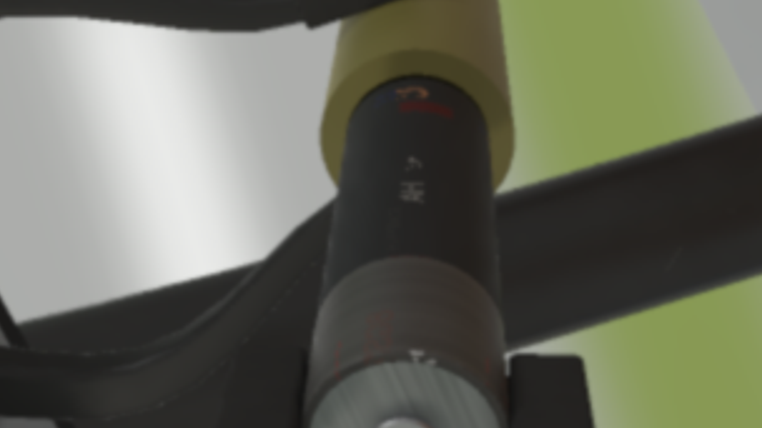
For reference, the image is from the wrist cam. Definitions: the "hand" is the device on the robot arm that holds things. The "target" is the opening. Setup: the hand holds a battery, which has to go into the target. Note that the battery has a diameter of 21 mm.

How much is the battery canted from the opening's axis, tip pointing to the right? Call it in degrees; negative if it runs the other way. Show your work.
Tip at (417, 144)
50 mm back along its center line: (409, 332)
If it were straight, that would be at (411, 333)
The difference has a component of 1.7 px to the left
At about 8.94 px/mm, that's 1.7 / 8.94 = 0.2 mm
Its tail end leans asin(0.2 / 50) = 0° that way
Answer: 0
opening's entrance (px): (417, 140)
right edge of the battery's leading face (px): (489, 146)
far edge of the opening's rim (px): (415, 204)
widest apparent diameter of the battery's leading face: 144 px
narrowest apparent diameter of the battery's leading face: 130 px
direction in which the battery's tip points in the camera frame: [0.02, -0.36, 0.93]
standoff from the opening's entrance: 6.2 mm
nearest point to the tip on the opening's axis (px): (416, 158)
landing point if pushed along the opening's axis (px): (418, 126)
